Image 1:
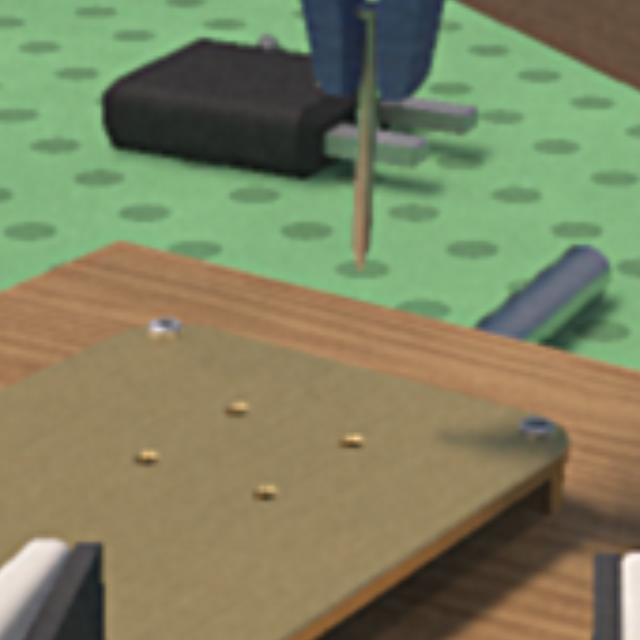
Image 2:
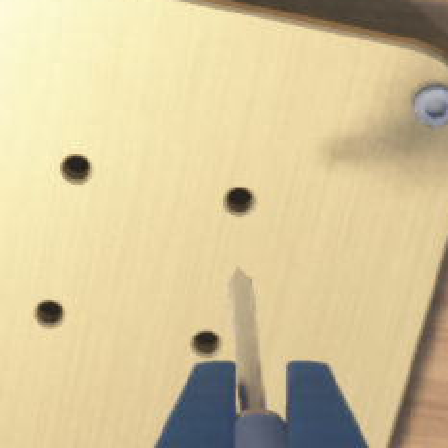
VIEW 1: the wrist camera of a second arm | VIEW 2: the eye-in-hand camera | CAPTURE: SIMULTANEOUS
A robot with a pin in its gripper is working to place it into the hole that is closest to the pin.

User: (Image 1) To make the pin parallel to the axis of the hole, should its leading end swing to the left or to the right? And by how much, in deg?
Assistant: Right, 3 degrees

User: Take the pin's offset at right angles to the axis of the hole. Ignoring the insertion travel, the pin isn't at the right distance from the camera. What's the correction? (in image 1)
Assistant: Bring it closer to the camera.

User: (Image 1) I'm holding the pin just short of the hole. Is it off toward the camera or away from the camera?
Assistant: It's off away from the camera.
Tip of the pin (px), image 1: (359, 271)
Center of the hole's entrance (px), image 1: (351, 442)
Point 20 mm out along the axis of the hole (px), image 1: (350, 290)
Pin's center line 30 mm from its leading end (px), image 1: (373, 30)
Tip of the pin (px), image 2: (238, 268)
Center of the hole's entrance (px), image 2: (239, 201)
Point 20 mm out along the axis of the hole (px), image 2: (237, 285)
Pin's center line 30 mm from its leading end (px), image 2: (255, 423)
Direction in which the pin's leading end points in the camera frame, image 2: [-0.06, -0.46, 0.88]
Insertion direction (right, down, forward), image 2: [0.00, -0.48, 0.88]
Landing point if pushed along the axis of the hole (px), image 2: (240, 179)
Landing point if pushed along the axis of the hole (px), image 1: (360, 434)
